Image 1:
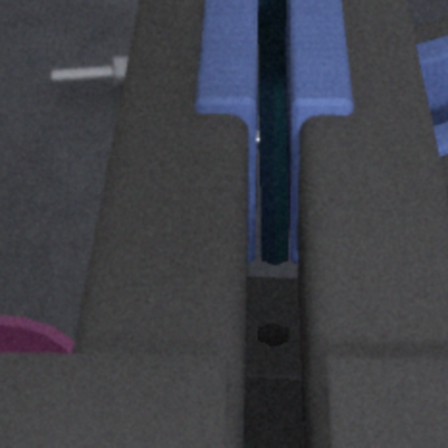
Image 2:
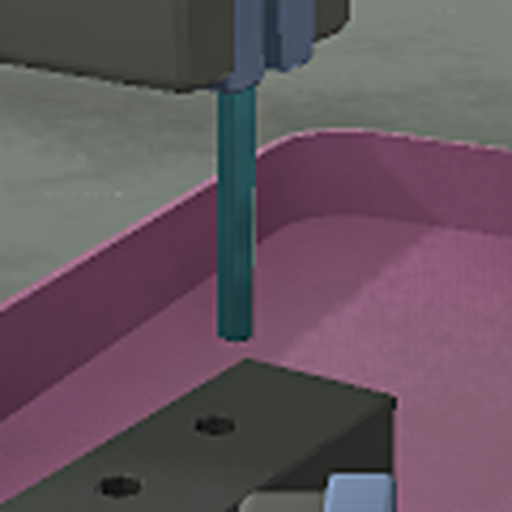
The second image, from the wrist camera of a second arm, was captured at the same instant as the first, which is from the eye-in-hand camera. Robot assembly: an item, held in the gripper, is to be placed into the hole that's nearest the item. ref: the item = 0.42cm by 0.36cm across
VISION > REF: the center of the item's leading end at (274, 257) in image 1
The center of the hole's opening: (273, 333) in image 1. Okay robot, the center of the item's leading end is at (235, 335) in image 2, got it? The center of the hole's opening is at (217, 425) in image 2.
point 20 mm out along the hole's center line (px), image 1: (274, 209)
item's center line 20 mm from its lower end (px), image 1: (273, 126)
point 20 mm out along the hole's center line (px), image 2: (212, 240)
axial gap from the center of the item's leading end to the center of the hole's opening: 10 mm
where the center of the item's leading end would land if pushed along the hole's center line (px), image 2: (237, 430)
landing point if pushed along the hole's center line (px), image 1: (274, 320)

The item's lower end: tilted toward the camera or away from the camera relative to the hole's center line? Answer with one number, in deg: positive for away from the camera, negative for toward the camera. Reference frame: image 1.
-1

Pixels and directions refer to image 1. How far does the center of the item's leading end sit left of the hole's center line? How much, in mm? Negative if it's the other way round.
0

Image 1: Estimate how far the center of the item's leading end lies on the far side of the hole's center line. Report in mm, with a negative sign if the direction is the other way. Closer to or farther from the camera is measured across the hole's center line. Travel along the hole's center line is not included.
3

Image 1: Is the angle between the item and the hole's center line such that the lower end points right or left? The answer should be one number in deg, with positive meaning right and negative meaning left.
1

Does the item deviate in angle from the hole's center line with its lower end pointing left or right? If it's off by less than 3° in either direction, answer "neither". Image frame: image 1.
neither

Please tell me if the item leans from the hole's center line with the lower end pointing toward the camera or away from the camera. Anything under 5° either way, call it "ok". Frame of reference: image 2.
ok
